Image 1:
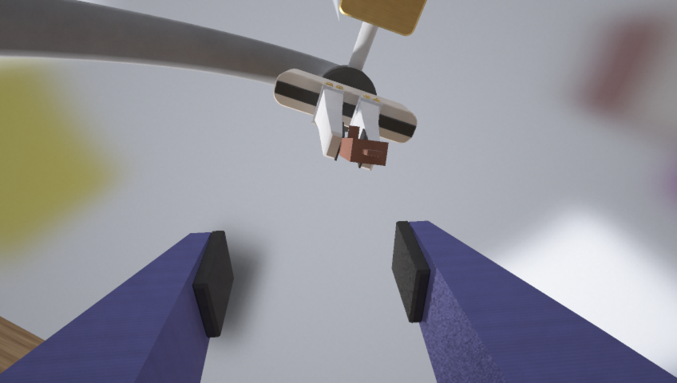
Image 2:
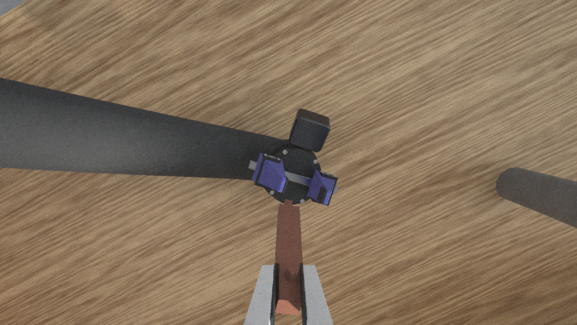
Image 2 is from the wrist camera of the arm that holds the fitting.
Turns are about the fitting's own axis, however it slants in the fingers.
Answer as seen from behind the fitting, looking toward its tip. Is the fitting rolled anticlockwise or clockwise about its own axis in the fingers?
Clockwise
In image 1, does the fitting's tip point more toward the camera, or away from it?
Toward
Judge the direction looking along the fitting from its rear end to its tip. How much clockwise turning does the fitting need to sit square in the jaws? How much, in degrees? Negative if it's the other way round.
-10
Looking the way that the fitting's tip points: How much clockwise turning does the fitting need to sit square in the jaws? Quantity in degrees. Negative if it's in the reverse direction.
-10
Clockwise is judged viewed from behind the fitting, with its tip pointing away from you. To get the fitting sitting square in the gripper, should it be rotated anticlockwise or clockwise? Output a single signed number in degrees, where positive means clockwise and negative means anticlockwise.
-10
